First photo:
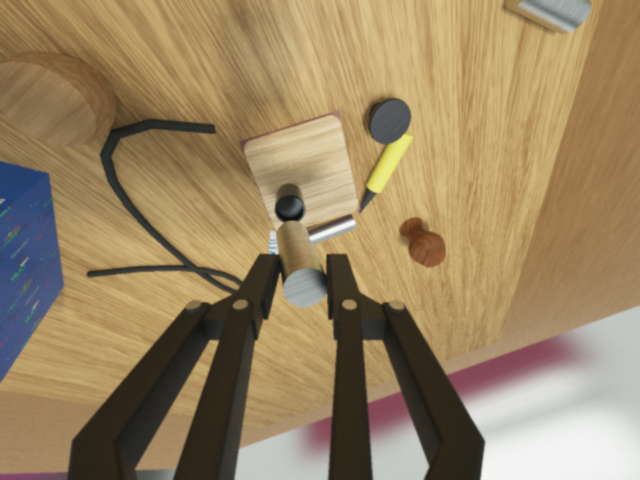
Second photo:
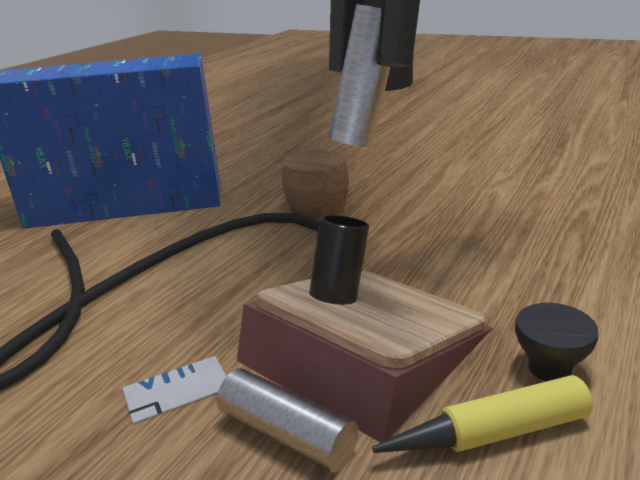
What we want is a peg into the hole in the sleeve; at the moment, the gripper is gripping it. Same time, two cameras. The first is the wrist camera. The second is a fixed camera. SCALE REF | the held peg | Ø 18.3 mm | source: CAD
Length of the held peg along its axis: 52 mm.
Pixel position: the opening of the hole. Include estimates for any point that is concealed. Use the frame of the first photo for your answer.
(290, 210)
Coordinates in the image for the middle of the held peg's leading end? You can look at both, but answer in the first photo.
(291, 235)
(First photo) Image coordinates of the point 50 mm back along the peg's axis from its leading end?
(305, 285)
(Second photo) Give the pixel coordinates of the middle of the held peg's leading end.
(350, 141)
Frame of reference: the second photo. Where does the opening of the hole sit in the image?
(344, 221)
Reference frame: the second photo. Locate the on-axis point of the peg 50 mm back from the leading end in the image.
(377, 15)
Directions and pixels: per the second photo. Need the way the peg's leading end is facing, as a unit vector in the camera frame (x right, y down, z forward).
[-0.20, 0.93, 0.30]
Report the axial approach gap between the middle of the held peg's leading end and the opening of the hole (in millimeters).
34.2 mm
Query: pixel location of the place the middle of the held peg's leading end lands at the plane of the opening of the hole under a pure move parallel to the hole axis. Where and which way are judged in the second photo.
(337, 221)
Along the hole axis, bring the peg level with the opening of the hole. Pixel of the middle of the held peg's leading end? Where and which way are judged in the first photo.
(290, 215)
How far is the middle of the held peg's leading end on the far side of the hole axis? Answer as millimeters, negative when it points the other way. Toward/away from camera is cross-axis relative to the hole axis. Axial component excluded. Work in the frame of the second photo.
-2.5
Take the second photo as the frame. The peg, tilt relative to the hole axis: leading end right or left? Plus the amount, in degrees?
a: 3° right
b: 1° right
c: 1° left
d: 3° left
d
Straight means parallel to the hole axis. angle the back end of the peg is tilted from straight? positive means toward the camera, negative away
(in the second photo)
+3°
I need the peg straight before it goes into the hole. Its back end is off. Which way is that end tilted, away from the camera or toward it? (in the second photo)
Toward the camera.
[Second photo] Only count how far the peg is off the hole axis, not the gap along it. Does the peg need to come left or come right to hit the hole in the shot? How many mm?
Right, 3.0 mm
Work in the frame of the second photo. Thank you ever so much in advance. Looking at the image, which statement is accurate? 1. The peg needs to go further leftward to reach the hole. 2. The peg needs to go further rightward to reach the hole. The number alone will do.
2
